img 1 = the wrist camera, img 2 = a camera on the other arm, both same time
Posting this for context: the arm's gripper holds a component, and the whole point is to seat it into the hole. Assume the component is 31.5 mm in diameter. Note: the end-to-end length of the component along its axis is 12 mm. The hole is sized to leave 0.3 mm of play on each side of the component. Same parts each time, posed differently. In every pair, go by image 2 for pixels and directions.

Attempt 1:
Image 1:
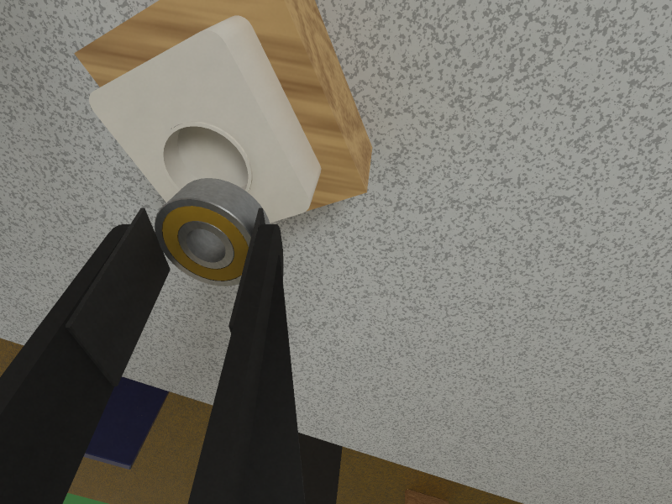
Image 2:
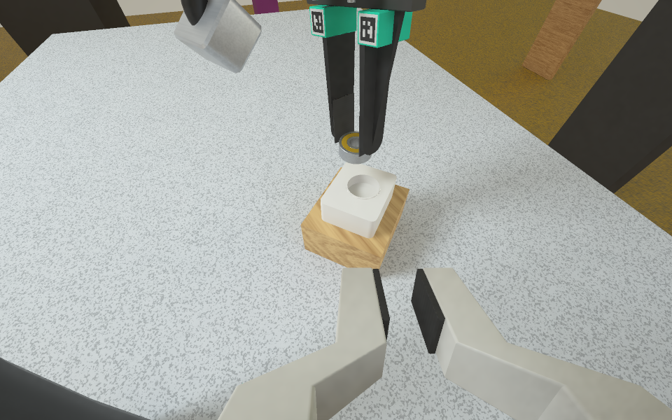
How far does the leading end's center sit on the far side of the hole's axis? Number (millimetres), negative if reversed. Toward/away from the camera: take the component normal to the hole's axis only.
13.5
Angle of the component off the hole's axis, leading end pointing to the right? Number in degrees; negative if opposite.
-2
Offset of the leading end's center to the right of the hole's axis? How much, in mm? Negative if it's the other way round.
-10.8
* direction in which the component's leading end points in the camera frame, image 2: [-0.01, 0.57, 0.82]

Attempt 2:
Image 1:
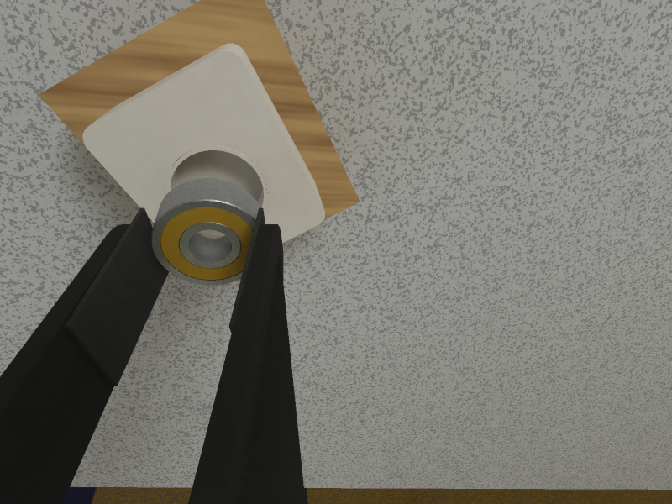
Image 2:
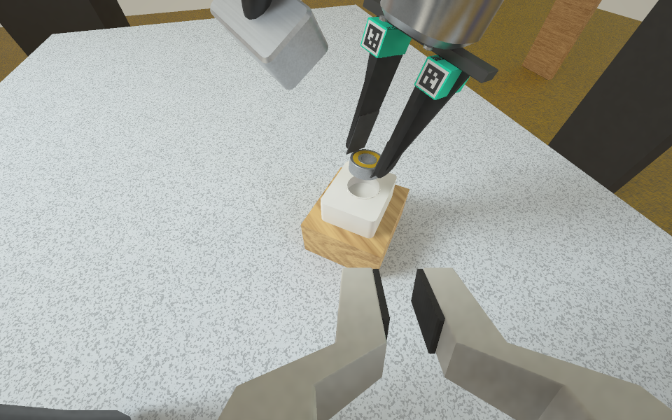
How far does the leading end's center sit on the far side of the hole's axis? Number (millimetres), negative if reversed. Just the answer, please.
0.0
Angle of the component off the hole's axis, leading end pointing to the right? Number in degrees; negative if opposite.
-4
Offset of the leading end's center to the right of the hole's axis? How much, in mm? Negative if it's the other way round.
0.1
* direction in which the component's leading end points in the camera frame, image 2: [-0.07, 0.69, 0.72]

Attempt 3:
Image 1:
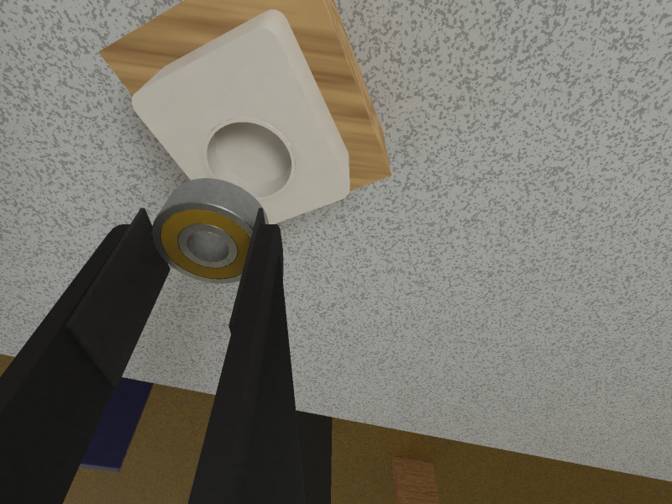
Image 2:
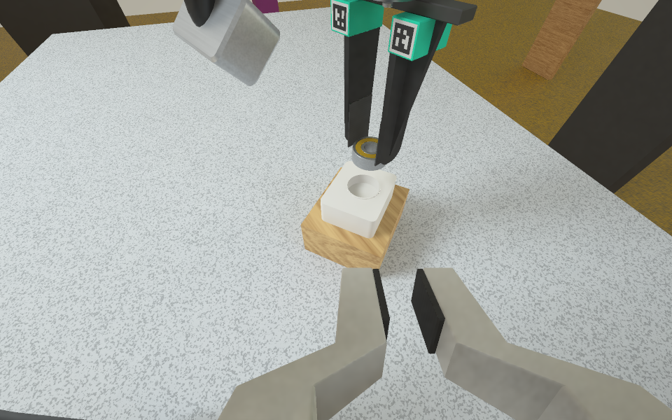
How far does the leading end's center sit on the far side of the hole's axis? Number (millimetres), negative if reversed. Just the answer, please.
-2.0
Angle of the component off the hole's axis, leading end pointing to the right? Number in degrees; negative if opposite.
-1
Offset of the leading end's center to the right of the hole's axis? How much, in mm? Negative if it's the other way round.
2.6
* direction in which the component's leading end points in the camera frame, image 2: [-0.01, 0.62, 0.79]

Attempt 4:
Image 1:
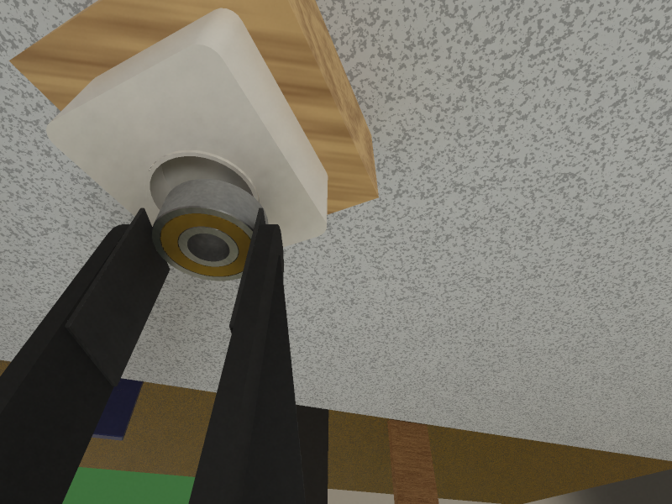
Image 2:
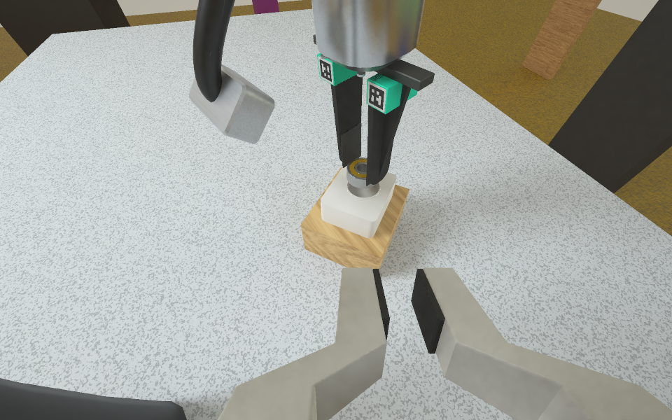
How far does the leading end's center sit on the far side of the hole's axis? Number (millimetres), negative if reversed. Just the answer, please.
5.4
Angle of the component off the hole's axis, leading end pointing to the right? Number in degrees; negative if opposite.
0
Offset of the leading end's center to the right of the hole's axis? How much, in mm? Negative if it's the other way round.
-2.0
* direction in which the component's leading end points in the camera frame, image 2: [0.01, 0.63, 0.77]

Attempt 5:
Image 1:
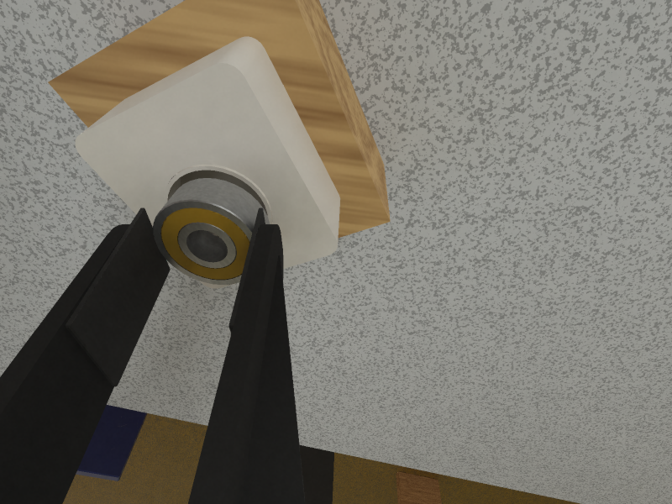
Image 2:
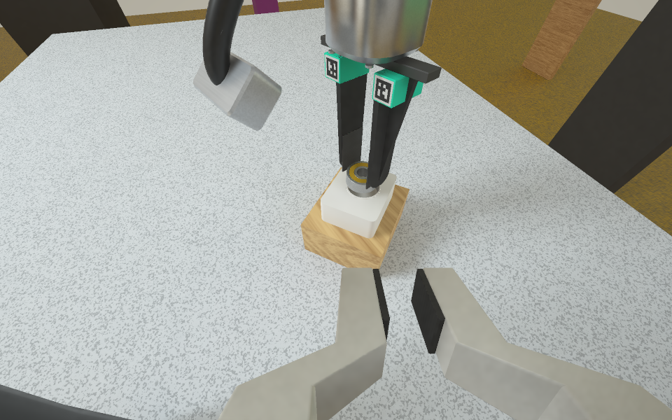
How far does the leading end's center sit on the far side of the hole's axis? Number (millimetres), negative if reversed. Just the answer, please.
1.1
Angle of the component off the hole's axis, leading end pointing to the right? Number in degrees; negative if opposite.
-2
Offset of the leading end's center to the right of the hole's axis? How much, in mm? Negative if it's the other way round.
-2.1
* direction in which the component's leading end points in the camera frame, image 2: [-0.01, 0.59, 0.81]
